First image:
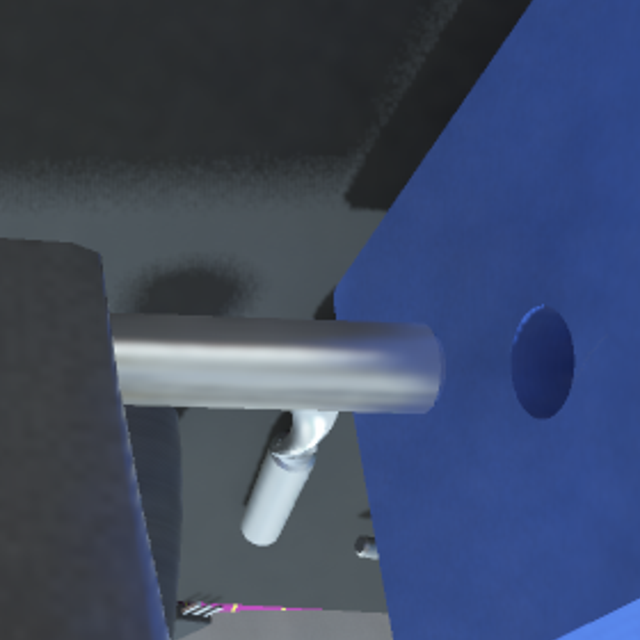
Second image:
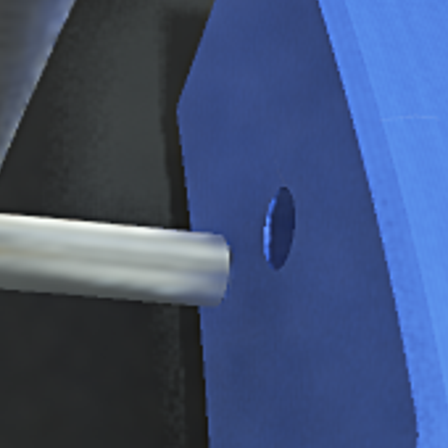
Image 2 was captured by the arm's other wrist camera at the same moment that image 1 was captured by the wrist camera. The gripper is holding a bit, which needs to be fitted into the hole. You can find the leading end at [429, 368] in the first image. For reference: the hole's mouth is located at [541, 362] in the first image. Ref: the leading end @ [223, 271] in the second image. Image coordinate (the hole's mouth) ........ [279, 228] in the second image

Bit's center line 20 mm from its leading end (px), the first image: [154, 359]
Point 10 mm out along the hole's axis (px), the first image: [399, 355]
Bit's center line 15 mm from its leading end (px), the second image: [62, 256]
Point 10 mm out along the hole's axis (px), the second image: [178, 214]
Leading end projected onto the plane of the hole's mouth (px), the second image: [279, 279]
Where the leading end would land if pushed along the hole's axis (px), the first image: [503, 372]
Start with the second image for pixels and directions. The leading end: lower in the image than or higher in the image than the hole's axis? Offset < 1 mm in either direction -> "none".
Lower
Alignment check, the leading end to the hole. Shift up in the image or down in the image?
Up
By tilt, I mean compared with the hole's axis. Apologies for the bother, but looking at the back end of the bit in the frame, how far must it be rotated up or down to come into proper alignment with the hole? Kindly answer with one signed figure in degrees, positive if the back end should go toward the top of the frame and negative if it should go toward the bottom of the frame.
+2°
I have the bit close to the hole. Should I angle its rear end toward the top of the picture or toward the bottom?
Top
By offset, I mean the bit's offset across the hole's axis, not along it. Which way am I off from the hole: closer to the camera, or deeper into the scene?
Closer to the camera.
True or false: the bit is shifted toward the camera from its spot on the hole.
True
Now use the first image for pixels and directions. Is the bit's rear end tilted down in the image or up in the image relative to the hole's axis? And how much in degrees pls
Down, 1°
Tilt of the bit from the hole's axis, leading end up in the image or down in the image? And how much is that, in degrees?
Up, 1°
